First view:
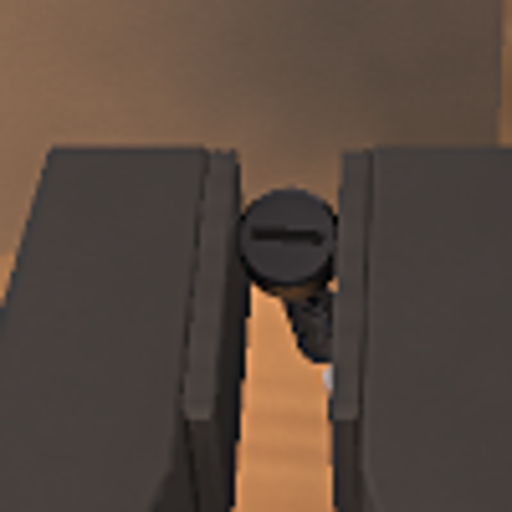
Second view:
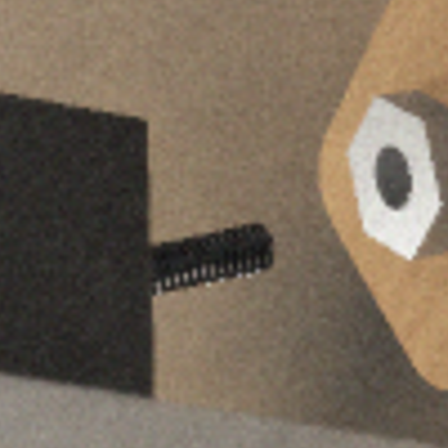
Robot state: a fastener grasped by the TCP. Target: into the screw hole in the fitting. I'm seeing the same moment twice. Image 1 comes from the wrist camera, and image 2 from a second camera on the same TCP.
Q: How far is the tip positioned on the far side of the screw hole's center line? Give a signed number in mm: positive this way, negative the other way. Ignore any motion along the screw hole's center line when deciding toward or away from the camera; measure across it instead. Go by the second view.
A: 3.7
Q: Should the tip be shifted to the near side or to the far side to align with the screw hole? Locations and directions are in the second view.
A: Near side
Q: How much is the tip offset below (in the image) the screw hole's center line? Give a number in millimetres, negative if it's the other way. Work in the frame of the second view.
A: 2.7
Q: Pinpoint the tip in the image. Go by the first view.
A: [321, 341]
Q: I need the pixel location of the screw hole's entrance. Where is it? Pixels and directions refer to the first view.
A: [398, 381]
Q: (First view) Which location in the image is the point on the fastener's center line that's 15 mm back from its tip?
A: [298, 269]
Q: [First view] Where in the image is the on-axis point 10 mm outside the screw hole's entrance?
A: [394, 334]
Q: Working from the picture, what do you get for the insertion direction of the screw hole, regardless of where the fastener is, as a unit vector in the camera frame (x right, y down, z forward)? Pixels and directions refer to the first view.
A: [-0.01, 0.31, 0.95]
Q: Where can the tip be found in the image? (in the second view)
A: [262, 246]
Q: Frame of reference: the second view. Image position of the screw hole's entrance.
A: [392, 177]
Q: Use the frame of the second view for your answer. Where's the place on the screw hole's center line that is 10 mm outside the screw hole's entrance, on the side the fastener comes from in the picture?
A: [245, 201]
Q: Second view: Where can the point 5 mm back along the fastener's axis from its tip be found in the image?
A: [188, 262]
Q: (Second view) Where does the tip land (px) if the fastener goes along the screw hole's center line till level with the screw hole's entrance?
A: [366, 229]
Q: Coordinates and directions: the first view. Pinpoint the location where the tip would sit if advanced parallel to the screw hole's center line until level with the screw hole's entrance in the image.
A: [327, 375]
